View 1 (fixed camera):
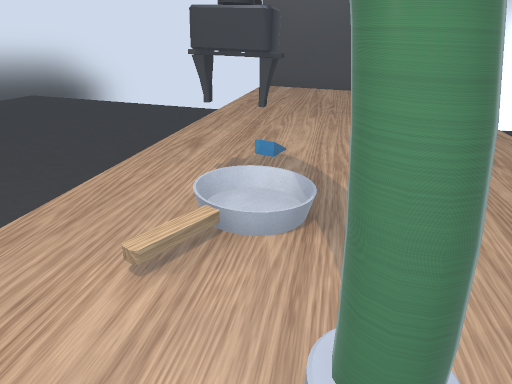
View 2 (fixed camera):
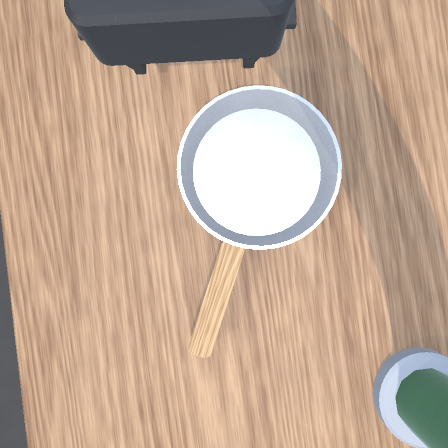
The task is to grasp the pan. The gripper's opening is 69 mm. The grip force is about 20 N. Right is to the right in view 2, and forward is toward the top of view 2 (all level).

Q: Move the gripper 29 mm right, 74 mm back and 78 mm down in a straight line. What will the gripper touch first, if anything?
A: Nothing
